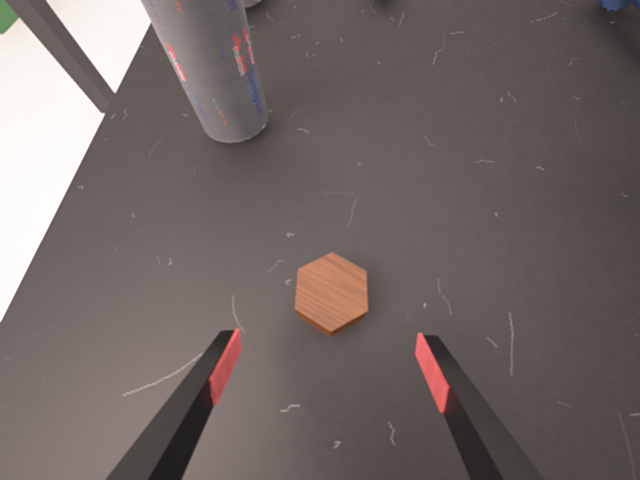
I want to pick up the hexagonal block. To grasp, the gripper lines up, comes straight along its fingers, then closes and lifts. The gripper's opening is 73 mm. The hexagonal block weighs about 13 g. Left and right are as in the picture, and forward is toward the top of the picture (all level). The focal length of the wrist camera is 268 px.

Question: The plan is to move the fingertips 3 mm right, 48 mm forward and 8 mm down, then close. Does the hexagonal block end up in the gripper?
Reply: No.

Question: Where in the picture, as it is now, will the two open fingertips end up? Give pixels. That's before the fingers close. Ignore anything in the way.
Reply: [263, 244] and [402, 246]

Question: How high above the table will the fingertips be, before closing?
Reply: 25 mm

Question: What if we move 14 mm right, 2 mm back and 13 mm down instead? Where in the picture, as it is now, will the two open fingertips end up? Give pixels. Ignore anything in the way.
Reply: [278, 346] and [439, 350]

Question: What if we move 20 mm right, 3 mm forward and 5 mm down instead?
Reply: [289, 333] and [458, 337]

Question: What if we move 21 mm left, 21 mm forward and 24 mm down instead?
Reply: [219, 303] and [355, 306]

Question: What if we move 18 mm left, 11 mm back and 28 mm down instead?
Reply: [218, 370] and [366, 374]

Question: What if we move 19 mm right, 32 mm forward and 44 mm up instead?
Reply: [273, 217] and [500, 219]

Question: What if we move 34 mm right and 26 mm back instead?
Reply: [320, 411] and [520, 418]
